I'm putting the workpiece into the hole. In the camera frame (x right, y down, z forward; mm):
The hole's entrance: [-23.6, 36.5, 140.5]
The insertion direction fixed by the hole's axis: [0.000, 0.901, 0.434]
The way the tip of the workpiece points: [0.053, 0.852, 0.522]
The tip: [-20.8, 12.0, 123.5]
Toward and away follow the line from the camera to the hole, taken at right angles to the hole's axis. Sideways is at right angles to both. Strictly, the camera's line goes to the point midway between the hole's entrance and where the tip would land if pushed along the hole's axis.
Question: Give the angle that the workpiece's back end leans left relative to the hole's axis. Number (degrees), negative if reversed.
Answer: 4

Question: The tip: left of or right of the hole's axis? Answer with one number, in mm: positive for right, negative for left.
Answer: 1.8

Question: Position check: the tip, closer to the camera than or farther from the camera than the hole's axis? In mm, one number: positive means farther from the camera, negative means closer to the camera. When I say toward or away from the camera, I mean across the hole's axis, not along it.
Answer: -5.2

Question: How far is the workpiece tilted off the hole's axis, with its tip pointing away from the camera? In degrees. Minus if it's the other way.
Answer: 5
